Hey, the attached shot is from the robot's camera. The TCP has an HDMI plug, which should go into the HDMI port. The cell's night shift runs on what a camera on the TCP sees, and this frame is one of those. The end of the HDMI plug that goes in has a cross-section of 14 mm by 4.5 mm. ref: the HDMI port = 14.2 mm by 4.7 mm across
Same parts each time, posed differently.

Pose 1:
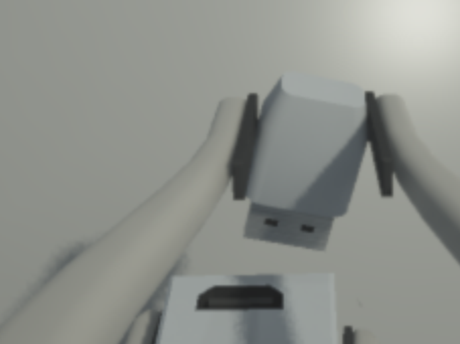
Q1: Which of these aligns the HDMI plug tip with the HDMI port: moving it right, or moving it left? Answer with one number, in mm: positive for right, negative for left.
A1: -8
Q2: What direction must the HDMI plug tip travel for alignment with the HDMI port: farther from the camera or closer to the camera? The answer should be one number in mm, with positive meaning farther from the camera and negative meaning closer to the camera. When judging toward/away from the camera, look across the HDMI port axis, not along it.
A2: -2
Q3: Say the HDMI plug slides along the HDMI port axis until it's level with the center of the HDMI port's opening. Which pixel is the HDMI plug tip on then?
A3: [286, 286]

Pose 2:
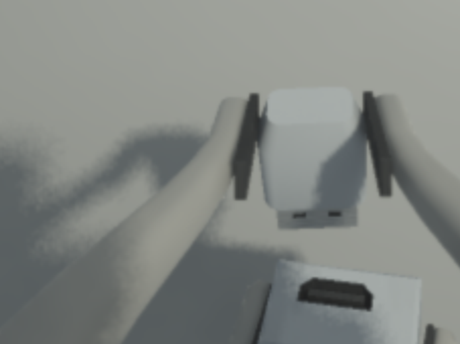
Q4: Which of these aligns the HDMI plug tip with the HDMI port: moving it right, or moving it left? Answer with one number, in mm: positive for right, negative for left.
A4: 2
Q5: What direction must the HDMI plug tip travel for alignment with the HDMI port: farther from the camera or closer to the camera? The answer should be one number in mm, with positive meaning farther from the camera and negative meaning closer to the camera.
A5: 0
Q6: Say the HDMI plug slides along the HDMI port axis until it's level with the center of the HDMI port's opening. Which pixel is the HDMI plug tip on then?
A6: [327, 292]

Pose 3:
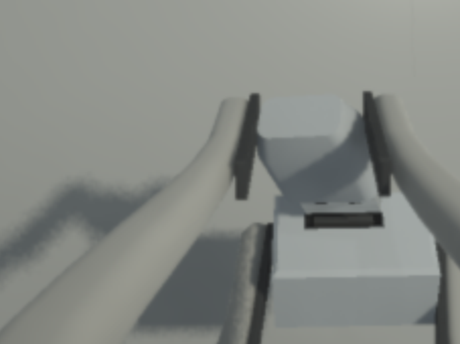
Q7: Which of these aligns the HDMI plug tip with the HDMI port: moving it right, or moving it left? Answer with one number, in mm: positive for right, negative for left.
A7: 0
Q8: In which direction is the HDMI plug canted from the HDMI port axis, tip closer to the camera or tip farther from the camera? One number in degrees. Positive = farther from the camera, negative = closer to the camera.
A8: 14
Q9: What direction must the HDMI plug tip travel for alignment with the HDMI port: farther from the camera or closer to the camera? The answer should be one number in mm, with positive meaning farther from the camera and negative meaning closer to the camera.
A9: 2
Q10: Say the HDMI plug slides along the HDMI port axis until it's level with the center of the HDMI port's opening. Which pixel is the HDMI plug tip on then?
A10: [343, 223]

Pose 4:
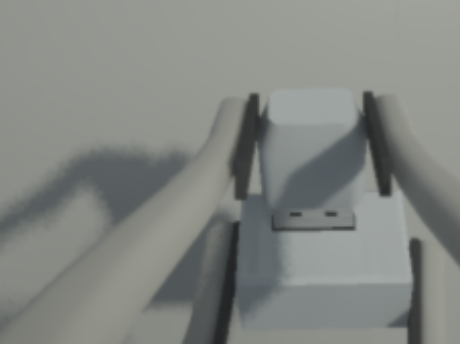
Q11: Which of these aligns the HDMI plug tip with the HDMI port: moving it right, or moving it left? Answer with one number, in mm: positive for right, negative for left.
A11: 0
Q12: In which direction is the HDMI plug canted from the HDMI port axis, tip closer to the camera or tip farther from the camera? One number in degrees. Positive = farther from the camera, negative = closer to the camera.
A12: 0
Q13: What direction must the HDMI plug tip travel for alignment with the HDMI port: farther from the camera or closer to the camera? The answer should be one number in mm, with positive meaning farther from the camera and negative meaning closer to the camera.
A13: 0
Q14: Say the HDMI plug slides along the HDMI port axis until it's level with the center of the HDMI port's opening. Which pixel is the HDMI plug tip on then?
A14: [313, 217]

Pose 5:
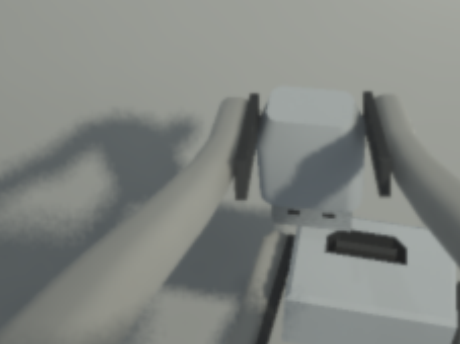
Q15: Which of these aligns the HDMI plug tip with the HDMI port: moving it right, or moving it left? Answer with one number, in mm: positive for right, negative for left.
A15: 10
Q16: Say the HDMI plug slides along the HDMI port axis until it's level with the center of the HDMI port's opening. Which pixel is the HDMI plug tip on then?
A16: [311, 237]

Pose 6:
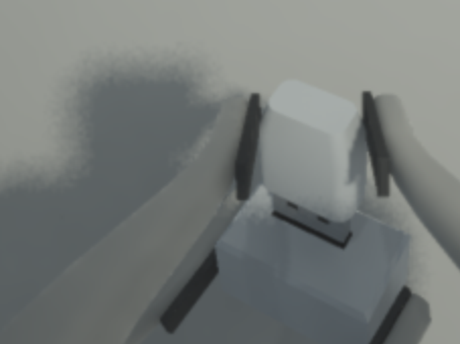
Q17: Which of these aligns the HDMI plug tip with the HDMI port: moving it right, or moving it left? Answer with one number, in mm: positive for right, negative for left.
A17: 0
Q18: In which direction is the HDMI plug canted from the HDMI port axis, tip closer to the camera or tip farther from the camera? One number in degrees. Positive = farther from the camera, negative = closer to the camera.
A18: 0
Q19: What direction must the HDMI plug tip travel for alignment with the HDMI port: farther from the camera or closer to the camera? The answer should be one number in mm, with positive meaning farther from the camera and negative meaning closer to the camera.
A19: 0
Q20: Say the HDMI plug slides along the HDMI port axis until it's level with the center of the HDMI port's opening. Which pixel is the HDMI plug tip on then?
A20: [314, 220]

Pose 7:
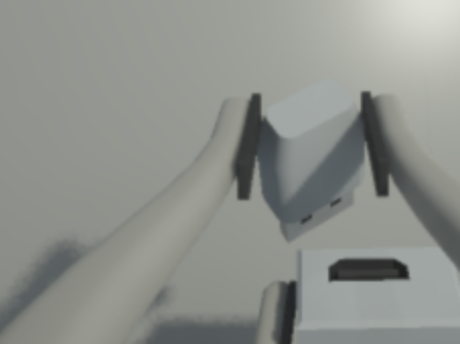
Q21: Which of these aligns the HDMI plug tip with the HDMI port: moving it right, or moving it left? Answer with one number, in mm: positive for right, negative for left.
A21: 10
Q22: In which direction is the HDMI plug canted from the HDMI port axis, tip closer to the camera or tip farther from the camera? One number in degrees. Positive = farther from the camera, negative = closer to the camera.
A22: 15
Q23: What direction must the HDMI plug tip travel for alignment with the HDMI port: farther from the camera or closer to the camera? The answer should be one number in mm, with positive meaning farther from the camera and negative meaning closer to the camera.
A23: 0
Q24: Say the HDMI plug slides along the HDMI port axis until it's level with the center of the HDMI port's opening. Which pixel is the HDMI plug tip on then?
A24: [316, 268]

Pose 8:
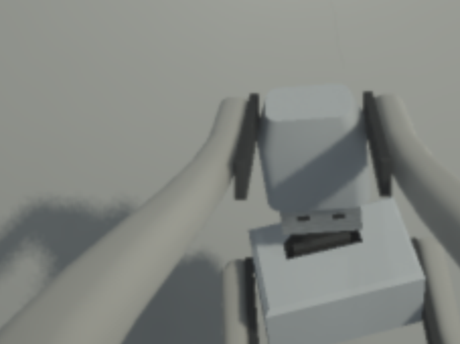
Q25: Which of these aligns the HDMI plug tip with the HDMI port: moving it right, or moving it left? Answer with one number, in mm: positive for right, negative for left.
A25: 0
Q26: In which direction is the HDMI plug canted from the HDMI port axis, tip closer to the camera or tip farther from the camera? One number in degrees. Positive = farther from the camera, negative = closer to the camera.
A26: -2
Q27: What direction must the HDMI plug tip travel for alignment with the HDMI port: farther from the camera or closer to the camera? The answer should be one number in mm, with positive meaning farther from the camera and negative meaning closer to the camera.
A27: 4
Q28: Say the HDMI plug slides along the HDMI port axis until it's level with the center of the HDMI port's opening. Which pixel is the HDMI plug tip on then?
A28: [324, 259]
